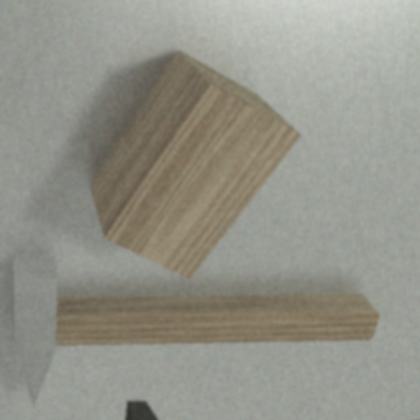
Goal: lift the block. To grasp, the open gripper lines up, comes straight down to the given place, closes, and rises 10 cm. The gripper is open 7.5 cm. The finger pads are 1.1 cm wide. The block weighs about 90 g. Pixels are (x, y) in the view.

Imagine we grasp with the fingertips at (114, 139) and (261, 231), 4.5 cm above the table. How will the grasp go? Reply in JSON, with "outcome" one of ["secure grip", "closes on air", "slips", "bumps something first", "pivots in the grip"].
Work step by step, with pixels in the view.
Way in: clear.
The fingers overlap it by 0.4 cm from their tips.
Width at the pads: 4.2 cm
Once gripped, the pads press on it head-on.
Weight: about 90 g
Center of mass: (184, 163), 0.2 cm horizontally from the middle of where it's gripped
The pads can hold that.
Answer: {"outcome": "secure grip"}
